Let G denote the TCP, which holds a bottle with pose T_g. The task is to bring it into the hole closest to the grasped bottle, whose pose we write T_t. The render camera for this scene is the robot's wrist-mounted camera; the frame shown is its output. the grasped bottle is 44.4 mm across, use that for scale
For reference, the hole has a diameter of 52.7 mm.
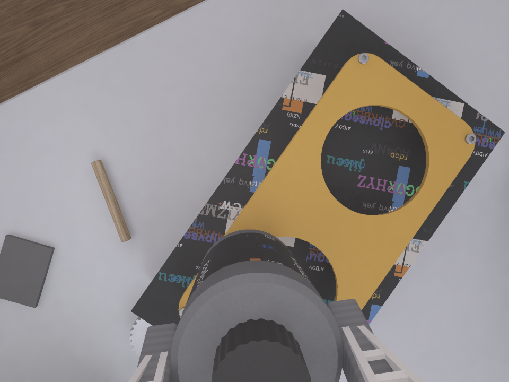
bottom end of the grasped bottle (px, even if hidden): (248, 277)
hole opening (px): (283, 291)
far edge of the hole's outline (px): (297, 342)
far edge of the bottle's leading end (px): (260, 318)
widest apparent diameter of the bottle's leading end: 89 px
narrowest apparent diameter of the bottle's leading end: 87 px
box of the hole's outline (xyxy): [228, 236, 337, 344]
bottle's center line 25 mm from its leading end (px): (250, 295)
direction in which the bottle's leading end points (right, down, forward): [-0.05, -0.05, 1.00]
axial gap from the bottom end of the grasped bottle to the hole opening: 8 mm
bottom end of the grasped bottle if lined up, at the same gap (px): (285, 296)
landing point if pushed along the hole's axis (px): (248, 272)

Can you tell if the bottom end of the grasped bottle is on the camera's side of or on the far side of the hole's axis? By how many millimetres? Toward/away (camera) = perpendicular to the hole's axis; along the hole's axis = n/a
13 mm to the camera's side

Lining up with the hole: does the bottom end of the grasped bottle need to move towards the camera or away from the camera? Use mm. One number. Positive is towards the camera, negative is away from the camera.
-13

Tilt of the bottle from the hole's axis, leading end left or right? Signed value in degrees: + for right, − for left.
0

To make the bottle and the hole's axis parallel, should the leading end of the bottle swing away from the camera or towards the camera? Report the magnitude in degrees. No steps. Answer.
0 degrees
